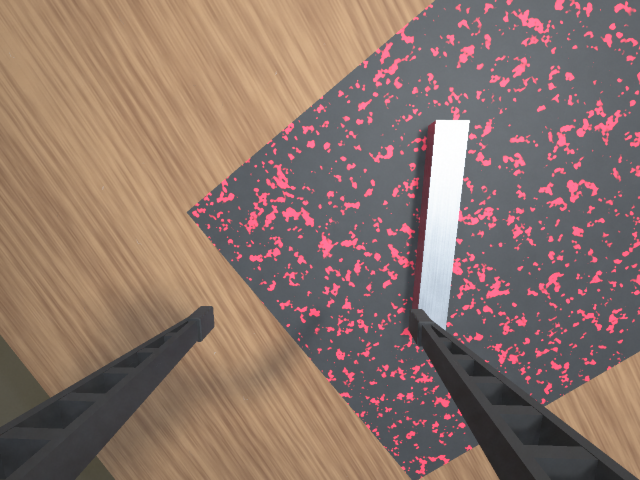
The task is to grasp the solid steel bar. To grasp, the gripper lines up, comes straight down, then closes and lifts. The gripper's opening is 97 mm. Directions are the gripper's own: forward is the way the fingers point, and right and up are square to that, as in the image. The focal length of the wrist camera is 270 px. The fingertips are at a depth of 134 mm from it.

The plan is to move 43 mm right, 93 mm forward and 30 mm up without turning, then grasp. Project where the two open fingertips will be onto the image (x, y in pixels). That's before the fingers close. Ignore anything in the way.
(312, 232) and (432, 233)

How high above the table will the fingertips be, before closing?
3 mm

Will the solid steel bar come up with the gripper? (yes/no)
no

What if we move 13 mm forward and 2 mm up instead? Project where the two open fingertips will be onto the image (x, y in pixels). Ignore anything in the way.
(223, 302) and (402, 305)

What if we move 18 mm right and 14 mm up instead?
(249, 291) and (449, 294)

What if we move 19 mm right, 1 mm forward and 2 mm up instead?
(252, 312) and (448, 315)

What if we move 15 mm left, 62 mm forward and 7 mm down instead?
(230, 288) and (362, 290)

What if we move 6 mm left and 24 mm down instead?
(206, 360) and (395, 365)

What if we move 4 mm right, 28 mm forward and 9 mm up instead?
(239, 282) and (402, 284)

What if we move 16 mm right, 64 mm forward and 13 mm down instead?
(273, 295) and (405, 296)

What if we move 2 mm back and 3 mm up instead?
(211, 313) and (410, 317)
